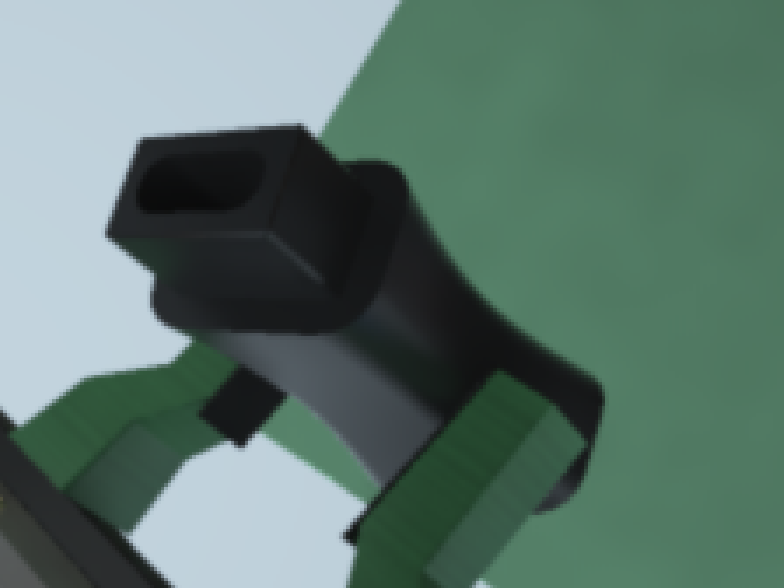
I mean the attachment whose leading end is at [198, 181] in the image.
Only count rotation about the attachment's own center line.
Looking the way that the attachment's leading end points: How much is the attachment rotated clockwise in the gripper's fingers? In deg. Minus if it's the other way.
+26

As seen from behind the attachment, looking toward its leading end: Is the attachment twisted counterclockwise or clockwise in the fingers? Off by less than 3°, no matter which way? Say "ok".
clockwise
